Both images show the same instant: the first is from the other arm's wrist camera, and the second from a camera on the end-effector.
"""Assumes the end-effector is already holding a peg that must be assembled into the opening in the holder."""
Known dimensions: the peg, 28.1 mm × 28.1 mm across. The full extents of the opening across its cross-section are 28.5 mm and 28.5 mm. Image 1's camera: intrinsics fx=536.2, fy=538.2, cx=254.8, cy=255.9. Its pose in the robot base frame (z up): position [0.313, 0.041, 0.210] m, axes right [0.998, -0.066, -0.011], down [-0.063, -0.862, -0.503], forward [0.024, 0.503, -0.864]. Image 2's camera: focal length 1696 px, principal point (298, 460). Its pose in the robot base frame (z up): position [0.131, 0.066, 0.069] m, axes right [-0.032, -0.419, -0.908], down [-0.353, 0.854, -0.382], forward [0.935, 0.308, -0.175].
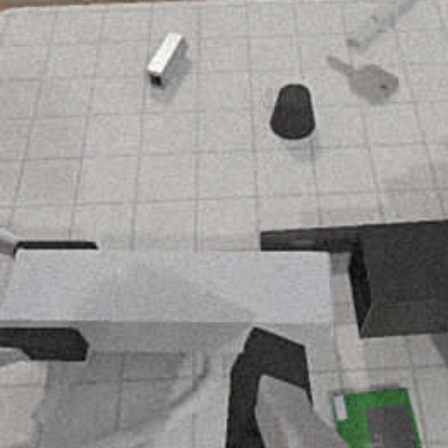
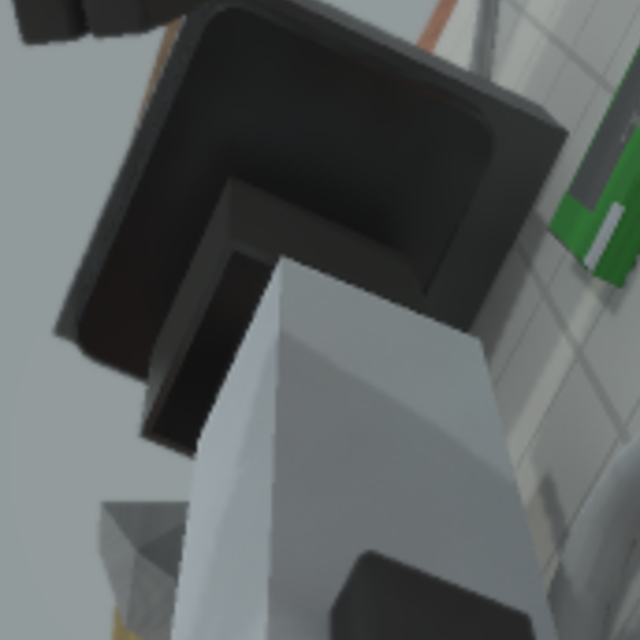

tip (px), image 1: (328, 304)
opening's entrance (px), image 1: (358, 283)
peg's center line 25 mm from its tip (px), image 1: (261, 303)
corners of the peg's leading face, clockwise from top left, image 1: (330, 256), (334, 321), (326, 349), (323, 289)
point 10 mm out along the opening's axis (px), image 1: (332, 285)
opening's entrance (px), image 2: (285, 383)
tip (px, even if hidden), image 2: (336, 387)
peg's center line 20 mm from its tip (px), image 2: (339, 451)
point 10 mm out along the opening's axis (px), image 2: (287, 406)
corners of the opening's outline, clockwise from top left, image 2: (233, 249), (422, 333), (334, 509), (150, 432)
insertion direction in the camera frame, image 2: [-0.03, -0.35, 0.94]
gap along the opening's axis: 11.6 mm
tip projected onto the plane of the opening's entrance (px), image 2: (332, 361)
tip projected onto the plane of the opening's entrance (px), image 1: (359, 302)
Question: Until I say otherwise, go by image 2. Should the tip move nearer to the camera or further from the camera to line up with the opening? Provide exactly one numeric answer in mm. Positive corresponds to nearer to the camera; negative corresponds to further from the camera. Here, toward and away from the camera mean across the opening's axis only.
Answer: -2.3
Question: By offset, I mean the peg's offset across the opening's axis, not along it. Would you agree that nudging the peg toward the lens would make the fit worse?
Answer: Yes
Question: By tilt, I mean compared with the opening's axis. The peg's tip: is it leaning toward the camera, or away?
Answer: toward
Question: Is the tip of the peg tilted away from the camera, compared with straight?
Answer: No
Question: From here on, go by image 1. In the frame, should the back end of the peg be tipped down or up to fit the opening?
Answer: down
